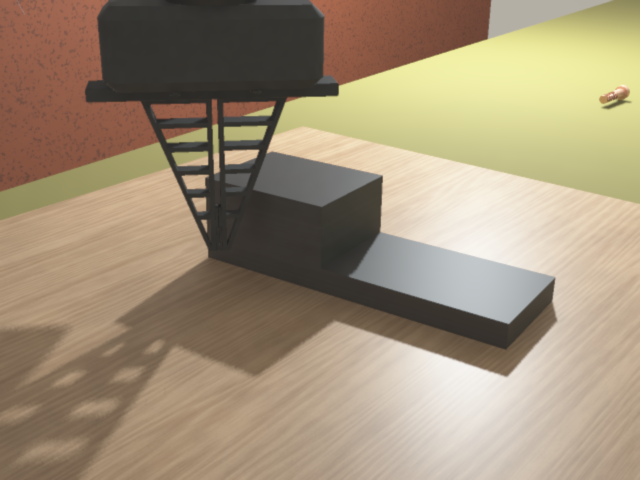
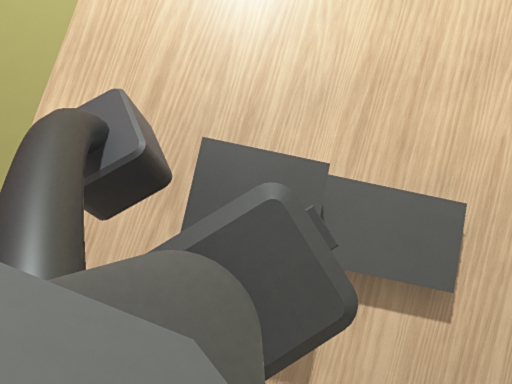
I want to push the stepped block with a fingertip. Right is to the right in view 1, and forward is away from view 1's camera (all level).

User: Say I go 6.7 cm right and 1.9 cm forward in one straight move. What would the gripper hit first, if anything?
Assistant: The stepped block
